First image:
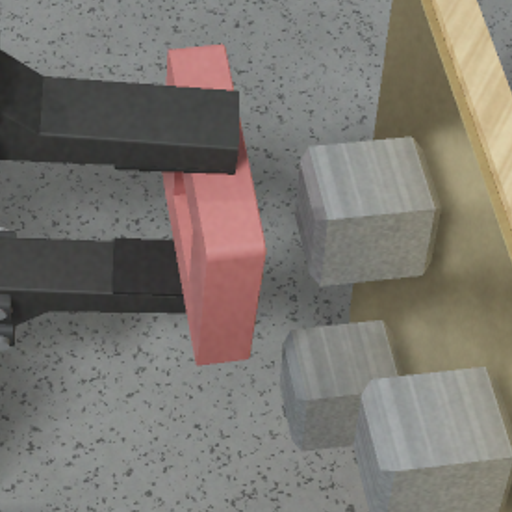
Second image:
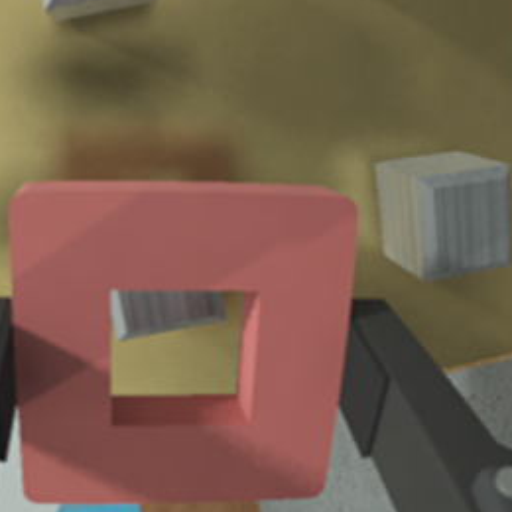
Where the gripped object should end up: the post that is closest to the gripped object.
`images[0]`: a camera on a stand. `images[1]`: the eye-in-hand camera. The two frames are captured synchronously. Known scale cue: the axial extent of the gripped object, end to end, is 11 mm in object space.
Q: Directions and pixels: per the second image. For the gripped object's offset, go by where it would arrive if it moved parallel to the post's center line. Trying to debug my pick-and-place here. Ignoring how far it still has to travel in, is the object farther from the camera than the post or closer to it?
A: Farther
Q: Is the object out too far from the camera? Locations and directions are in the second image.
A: Yes
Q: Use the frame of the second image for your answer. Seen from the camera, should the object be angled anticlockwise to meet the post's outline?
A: Yes
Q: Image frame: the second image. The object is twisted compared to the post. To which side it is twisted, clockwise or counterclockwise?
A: Clockwise
